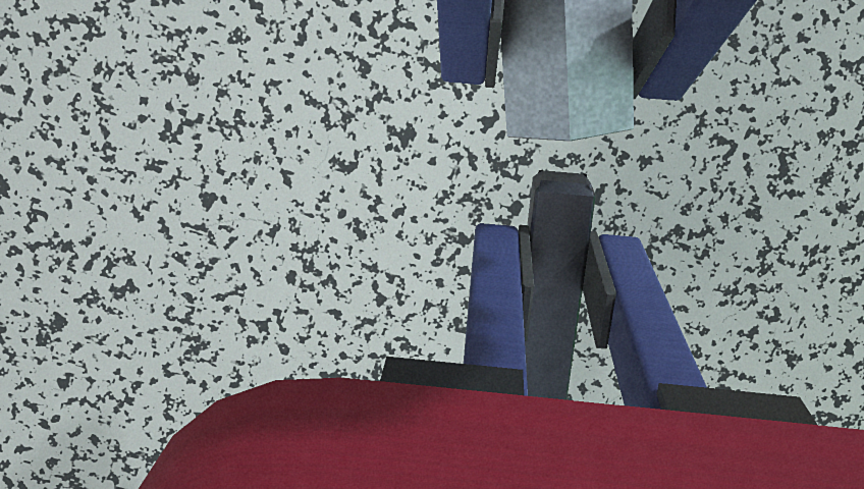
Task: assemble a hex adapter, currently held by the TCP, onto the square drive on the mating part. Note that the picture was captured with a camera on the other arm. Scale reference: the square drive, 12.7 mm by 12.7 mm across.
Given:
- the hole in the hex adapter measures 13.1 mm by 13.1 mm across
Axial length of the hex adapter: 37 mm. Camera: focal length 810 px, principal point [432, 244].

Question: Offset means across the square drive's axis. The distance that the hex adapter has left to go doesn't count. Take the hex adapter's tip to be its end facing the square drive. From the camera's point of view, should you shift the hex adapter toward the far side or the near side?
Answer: The near side
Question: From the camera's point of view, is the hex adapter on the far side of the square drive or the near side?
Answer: The far side
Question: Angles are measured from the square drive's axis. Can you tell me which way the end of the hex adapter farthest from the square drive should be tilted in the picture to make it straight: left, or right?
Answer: Right
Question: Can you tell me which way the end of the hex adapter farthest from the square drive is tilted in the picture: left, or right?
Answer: Left
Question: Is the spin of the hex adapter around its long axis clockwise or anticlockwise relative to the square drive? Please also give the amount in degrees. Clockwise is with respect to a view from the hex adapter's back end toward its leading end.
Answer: Clockwise, 4.1 deg
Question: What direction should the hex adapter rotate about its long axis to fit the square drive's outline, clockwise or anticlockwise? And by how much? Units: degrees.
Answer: Anticlockwise, 4.1 deg
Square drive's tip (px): [564, 177]
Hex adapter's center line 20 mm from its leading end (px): [565, 29]
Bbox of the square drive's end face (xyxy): [538, 169, 591, 185]
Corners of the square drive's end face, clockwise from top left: [538, 169], [586, 173], [591, 185], [541, 181]
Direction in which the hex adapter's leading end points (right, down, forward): [0.09, 0.94, 0.32]
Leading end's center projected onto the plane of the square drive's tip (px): [563, 174]
